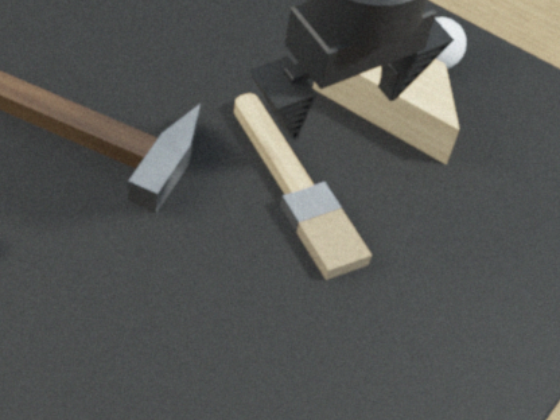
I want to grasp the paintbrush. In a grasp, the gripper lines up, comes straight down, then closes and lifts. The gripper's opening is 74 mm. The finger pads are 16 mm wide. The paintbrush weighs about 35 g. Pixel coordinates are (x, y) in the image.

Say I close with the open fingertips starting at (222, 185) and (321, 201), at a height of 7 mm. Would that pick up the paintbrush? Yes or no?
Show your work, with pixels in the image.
Way in: a finger hits the paintbrush at (322, 205).
Answer: No
